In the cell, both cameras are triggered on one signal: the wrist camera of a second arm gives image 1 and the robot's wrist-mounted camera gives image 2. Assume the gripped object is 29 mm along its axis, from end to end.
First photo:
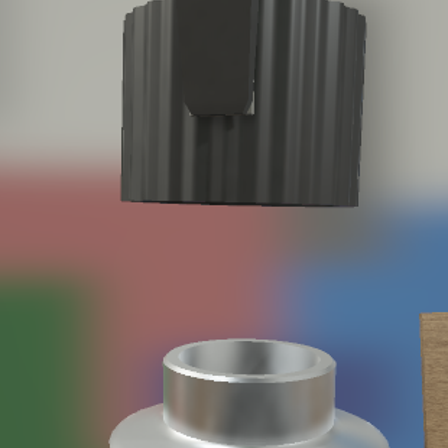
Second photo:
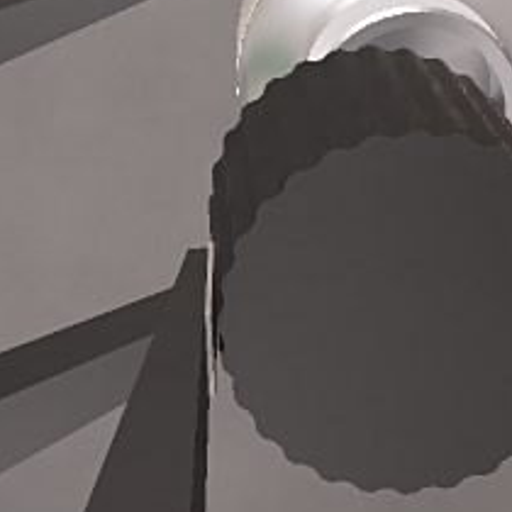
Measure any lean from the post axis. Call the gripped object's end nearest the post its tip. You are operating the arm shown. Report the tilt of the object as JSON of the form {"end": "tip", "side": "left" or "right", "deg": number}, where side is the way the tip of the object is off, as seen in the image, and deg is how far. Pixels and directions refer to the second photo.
{"end": "tip", "side": "left", "deg": 3}
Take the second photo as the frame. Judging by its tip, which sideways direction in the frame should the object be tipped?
Right
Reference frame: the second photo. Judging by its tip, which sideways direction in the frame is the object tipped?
Left
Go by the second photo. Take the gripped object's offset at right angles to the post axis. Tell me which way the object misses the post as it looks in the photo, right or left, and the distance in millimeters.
Left, 9.8 millimeters
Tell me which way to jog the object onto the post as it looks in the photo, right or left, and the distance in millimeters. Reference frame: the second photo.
Right, 9.8 millimeters
